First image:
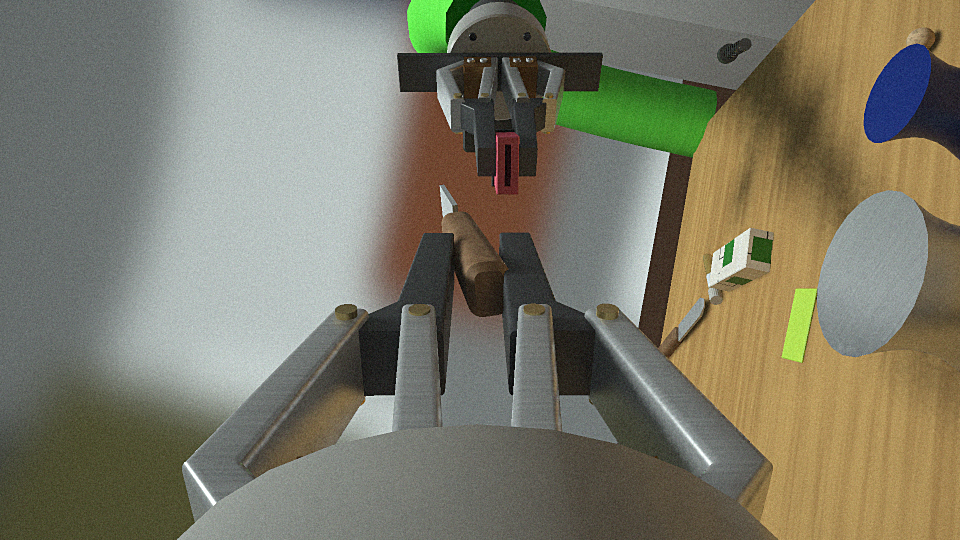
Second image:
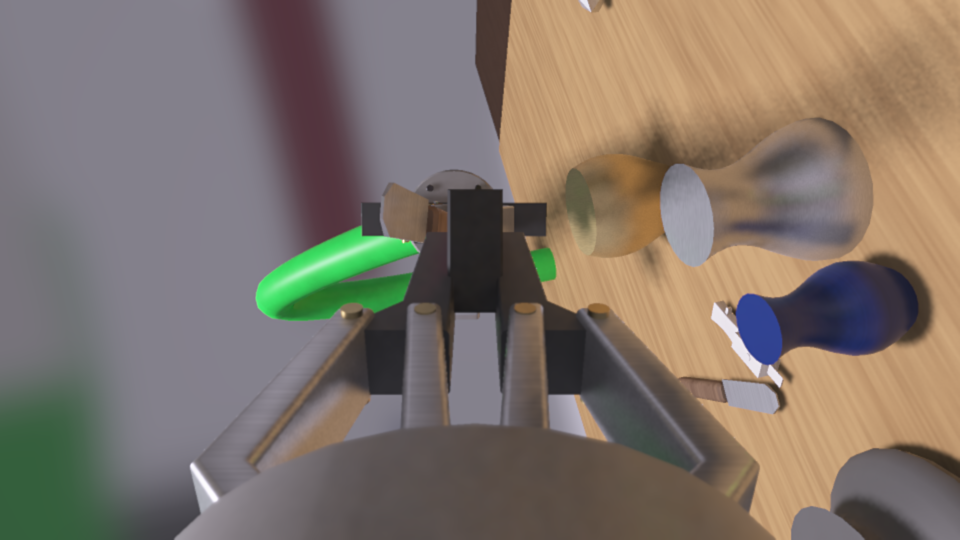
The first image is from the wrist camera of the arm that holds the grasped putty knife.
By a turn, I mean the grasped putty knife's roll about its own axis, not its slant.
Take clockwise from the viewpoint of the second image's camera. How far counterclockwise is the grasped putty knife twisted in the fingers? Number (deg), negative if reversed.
-5.0
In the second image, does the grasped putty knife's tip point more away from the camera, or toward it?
Toward
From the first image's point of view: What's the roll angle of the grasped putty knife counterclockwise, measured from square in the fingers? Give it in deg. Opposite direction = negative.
5.0
